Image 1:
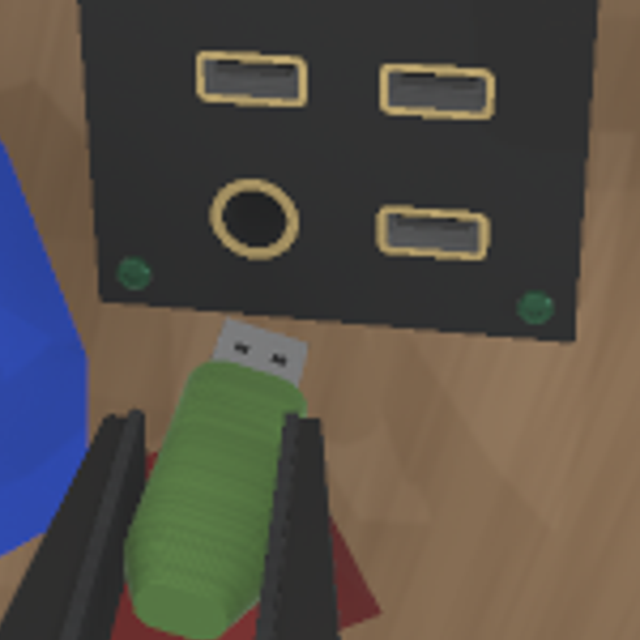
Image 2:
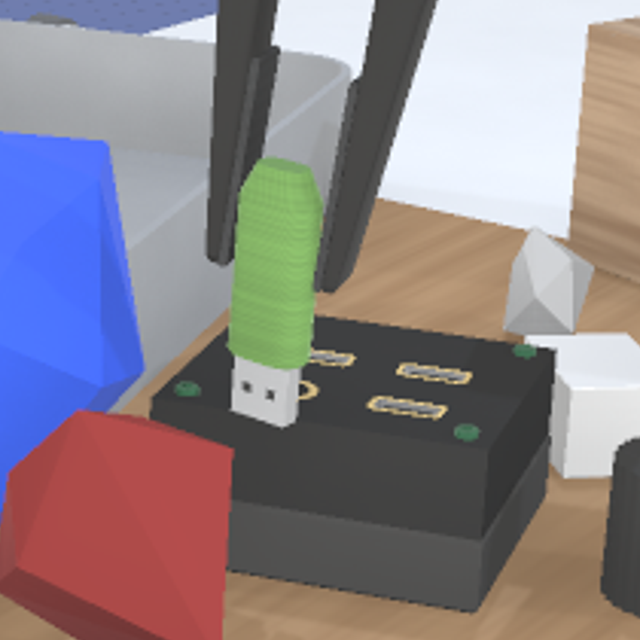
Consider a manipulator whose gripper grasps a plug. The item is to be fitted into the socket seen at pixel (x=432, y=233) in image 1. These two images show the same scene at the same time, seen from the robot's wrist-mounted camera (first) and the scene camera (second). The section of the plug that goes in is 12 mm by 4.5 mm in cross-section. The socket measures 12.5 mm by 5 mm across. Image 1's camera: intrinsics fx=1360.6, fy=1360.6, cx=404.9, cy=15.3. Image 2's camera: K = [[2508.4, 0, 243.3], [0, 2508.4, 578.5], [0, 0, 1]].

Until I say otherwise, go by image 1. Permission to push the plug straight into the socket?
Not yet. Tilt the plug's rear end 3° to the left, pivoting on its leading end. Roll it 16° anticlockwise, as seen from its rear end. Shift the plug 17 mm to the right and 24 mm toward the viewer. Then slide it straight in.
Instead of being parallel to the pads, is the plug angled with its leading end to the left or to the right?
right
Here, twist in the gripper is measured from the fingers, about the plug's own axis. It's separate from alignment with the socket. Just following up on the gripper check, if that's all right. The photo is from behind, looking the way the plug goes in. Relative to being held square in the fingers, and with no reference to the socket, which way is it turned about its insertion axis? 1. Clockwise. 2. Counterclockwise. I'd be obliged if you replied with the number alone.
1
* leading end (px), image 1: (263, 342)
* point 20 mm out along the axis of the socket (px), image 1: (414, 317)
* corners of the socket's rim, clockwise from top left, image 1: (385, 212), (480, 220), (479, 253), (385, 246)
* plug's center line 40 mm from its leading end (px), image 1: (198, 554)
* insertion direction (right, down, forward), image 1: [0.13, -0.35, 0.93]
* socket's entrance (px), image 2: (407, 407)
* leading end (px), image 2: (263, 416)
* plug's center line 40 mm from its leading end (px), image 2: (280, 210)
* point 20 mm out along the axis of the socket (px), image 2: (413, 307)
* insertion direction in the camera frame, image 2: [-0.04, 0.91, 0.42]
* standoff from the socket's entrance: 1 mm
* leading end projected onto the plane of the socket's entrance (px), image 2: (262, 422)
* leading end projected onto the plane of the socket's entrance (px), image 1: (265, 337)
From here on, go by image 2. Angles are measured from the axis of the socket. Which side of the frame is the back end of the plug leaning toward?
Right
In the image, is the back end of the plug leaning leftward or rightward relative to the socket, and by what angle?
Rightward, 2°
